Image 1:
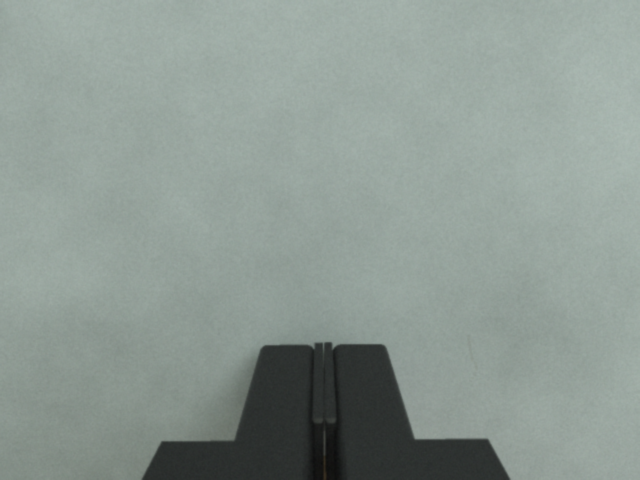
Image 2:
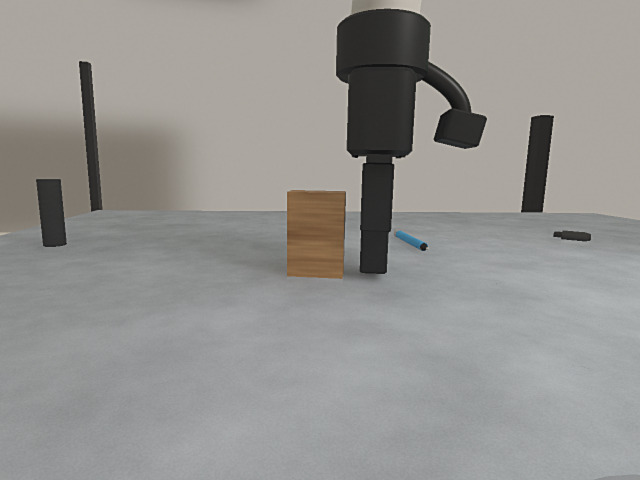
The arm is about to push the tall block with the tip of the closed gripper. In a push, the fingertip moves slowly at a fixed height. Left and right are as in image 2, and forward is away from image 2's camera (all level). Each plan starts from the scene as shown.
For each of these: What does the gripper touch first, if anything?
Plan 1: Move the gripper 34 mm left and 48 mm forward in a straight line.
The tall block
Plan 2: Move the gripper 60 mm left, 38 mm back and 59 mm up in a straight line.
The tall block
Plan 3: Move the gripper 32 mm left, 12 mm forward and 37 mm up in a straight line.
The tall block
